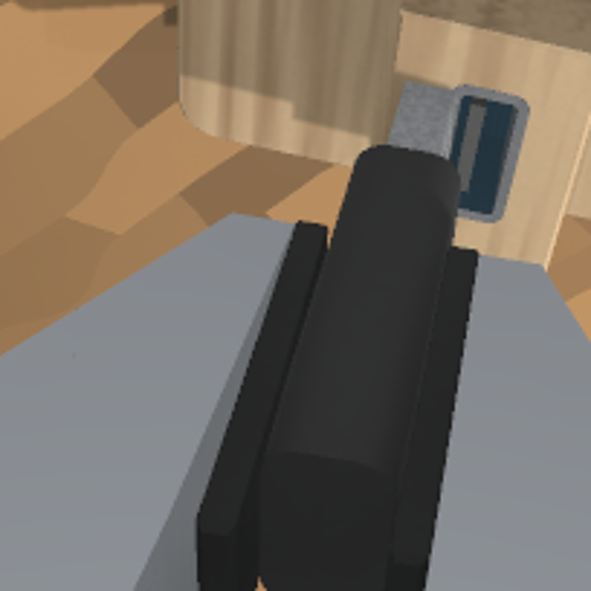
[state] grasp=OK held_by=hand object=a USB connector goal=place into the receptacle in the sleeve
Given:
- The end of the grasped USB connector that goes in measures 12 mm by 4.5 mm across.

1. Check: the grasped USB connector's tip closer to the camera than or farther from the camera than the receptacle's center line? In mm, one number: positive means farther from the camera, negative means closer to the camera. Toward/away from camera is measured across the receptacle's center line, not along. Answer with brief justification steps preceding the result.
Leading end at (424, 140), receptacle at (477, 157)
Gap along the axis ≈ 0.2 mm
Pushed straight in, it lands at (425, 139)
Its miss has a component of 5.1 px closer to the camera
Scale that way ≈ 9.07 px/mm
Offset = 5.1 / 9.07 = 0.6 mm
=> -0.6

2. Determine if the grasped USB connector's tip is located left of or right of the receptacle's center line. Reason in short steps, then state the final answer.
Leading end at (424, 140), receptacle at (477, 157)
Gap along the axis ≈ 0.2 mm
Pushed straight in, it lands at (425, 139)
Its miss has a component of 55.2 px left
Scale that way ≈ 11.35 px/mm
Offset = 55.2 / 11.35 = 4.9 mm
=> left

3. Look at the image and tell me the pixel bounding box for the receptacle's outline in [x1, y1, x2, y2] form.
[439, 93, 519, 215]

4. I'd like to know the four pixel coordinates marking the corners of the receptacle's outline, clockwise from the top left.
(462, 93), (519, 106), (492, 215), (439, 204)

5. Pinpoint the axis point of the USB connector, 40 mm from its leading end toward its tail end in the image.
(333, 503)

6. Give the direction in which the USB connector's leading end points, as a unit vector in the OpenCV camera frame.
[0.10, -0.70, 0.71]

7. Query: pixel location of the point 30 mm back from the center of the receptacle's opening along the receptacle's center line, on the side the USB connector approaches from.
(429, 409)
